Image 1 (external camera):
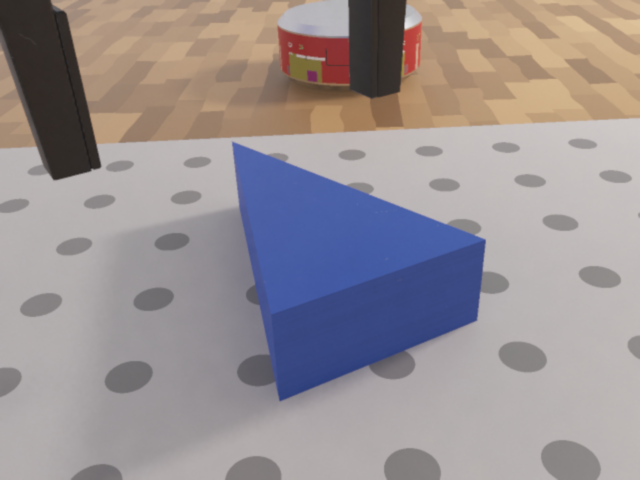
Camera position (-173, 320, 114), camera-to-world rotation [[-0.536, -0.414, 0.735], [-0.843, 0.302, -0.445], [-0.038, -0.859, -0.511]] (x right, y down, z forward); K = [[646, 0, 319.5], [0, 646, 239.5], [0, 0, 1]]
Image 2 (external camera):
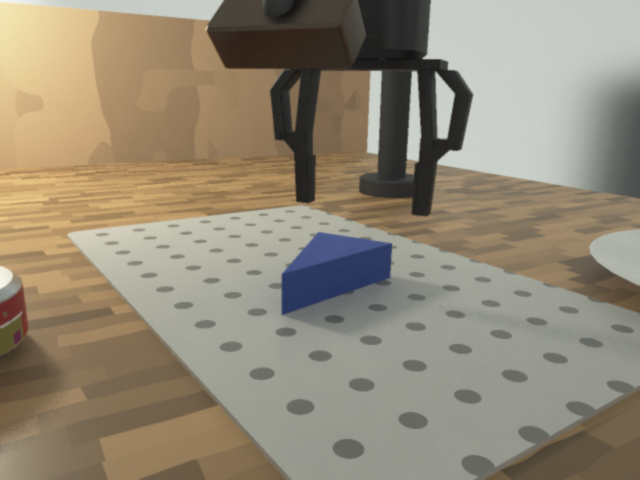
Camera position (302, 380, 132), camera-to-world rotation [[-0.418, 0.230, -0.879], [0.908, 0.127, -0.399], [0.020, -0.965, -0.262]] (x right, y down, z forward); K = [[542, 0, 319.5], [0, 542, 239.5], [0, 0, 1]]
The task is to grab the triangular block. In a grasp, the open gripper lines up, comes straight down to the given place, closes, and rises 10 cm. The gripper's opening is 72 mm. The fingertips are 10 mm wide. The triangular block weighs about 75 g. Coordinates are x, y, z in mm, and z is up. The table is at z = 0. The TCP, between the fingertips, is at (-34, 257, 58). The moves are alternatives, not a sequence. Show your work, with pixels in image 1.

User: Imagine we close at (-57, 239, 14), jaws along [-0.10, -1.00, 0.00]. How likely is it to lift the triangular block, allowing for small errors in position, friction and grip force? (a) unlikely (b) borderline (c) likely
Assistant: Open fingertips: (229, 334) and (465, 255)
Their height above the table: 14 mm
Way in: clear.
The fingers overlap it by 13 mm from their tips.
Width at the pads: 56 mm
Once gripped, the pads press on it about 15° from head-on.
Weight: about 75 g
Center of mass: (322, 257), 21 mm horizontally from the middle of where it's gripped
The pads can hold that.
Answer: c

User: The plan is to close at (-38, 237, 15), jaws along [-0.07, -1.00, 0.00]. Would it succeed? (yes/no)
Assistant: Open fingertips: (206, 294) and (425, 224)
Their height above the table: 15 mm
Way in: clear.
The fingers overlap it by 12 mm from their tips.
Width at the pads: 44 mm
Once gripped, the pads press on it about 15° from head-on.
Weight: about 75 g
Center of mass: (322, 257), 2 mm horizontally from the middle of where it's gripped
The pads can hold that.
Answer: yes
